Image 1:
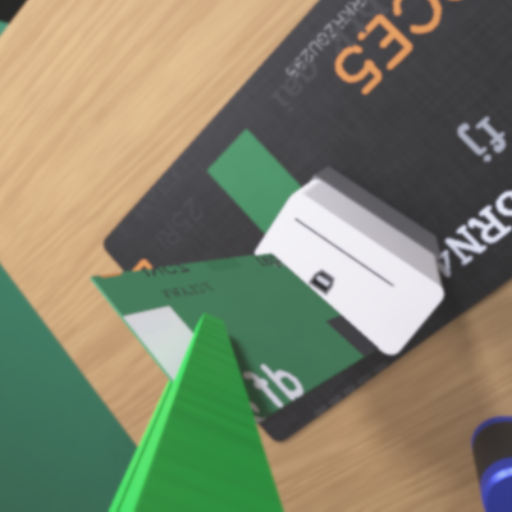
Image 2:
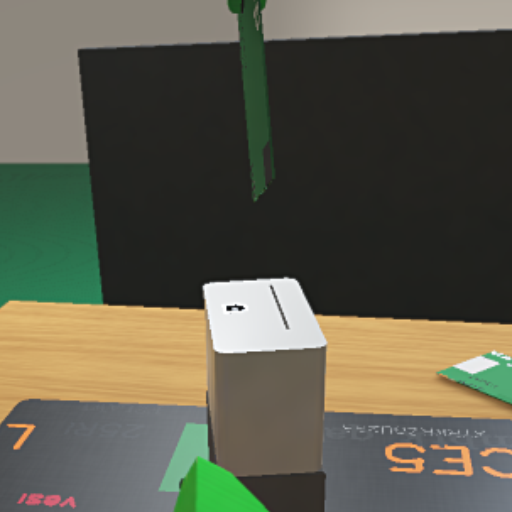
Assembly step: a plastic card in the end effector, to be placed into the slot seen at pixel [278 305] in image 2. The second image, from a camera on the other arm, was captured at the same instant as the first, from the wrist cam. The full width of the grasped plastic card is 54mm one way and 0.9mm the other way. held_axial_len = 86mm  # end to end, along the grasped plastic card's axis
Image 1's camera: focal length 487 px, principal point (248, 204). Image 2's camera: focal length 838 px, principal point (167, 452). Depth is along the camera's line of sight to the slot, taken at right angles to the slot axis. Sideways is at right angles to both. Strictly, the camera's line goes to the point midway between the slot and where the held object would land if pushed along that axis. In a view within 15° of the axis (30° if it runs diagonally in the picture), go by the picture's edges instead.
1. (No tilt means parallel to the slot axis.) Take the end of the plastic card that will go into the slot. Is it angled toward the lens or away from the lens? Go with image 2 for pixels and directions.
Toward the lens

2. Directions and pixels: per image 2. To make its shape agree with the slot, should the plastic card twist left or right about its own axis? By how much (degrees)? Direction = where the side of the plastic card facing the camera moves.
left, 2°

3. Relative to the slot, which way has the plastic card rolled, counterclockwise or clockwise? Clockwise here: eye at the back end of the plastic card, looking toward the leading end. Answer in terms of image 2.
counterclockwise

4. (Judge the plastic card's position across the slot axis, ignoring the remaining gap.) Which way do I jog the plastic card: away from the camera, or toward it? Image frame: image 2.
away

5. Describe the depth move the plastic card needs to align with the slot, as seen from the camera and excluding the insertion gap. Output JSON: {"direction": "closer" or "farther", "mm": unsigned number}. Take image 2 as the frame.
{"direction": "farther", "mm": 1}

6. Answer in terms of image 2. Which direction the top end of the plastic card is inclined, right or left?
It is inclined to the left.

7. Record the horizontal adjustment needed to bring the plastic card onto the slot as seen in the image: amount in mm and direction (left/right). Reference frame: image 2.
6 mm right

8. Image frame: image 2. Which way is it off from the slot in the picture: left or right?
Left
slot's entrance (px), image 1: (343, 252)
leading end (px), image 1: (321, 297)
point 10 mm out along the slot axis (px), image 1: (341, 257)
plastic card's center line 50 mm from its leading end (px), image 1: (241, 322)
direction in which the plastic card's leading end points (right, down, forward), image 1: [0.59, 0.01, 0.81]
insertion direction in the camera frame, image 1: [0.30, -0.17, 0.94]
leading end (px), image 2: (263, 191)
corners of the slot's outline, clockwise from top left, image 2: (269, 285), (272, 285), (289, 328), (286, 328)
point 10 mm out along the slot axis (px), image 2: (278, 281)
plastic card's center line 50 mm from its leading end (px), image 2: (251, 52)
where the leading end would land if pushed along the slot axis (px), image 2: (263, 306)
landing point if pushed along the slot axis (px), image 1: (337, 263)
